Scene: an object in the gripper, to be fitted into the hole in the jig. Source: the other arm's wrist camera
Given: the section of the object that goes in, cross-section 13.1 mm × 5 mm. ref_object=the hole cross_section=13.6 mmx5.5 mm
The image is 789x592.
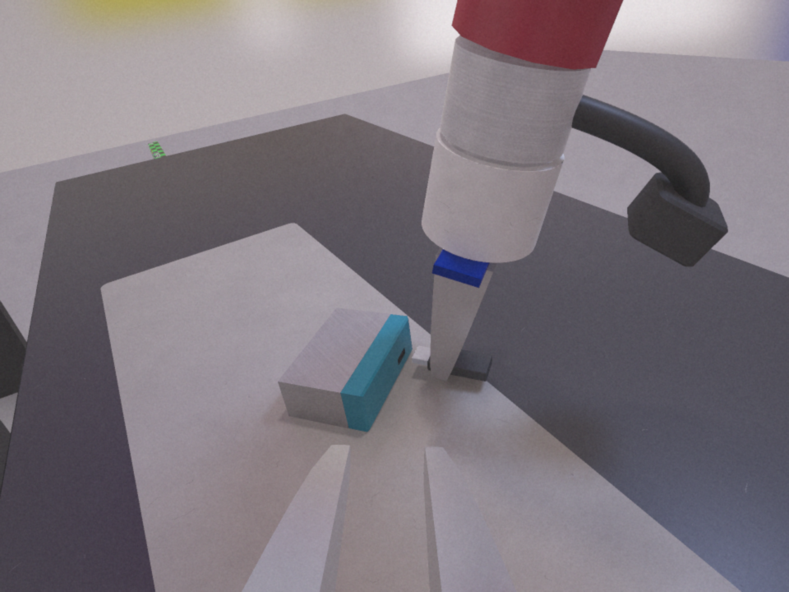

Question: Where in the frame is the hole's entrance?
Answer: (401, 356)

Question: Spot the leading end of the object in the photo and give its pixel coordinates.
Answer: (415, 354)

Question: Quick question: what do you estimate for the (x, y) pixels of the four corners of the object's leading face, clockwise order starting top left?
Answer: (418, 345), (418, 350), (412, 363), (411, 357)

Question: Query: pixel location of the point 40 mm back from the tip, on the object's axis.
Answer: (475, 365)

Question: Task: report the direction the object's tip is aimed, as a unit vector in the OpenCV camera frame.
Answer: [-0.94, -0.14, 0.32]

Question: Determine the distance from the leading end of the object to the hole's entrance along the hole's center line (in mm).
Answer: 9.9 mm

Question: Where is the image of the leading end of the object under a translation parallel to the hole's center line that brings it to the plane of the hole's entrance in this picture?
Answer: (401, 352)

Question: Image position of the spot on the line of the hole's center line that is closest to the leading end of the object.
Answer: (415, 358)

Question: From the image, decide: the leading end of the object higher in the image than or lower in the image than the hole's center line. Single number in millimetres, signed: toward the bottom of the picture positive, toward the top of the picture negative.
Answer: -2.6

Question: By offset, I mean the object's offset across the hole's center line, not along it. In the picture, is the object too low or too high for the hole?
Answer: It's too high in the picture.

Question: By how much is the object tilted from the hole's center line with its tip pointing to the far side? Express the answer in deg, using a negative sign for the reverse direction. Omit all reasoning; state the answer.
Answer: -2
